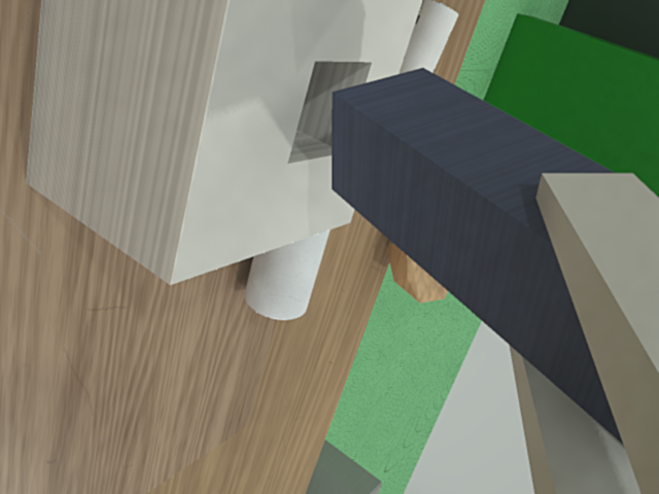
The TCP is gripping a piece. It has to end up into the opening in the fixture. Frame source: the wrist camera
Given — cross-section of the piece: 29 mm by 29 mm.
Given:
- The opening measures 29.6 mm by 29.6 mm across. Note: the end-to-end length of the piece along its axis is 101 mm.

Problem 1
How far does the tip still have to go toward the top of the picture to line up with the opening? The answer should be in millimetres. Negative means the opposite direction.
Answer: -0.9
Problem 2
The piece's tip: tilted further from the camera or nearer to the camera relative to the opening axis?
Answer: further
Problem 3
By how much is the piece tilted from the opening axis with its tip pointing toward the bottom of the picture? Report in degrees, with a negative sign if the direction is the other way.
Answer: -7
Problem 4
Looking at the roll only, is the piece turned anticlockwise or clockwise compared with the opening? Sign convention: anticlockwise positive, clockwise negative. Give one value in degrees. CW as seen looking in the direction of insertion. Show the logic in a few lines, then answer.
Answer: Across its tip, its midline runs from (374, 174) to (379, 79)
Matched to the opening, that would run from (360, 176) to (394, 78)
So it's rolled about 20° anticlockwise
Answer: 20
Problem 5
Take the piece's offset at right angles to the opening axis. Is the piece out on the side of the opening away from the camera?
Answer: No
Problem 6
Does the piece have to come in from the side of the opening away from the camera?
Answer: No
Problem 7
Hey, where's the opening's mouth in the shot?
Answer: (331, 111)
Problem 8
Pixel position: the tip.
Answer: (376, 129)
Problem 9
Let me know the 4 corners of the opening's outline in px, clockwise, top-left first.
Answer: (315, 61), (372, 62), (344, 153), (287, 163)
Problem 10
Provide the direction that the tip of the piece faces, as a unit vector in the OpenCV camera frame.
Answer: [-0.53, -0.52, 0.67]
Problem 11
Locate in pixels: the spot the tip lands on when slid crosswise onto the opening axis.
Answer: (382, 135)
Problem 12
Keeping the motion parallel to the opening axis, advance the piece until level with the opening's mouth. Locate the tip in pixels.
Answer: (324, 104)
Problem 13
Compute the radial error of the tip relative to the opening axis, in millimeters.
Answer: 5.0
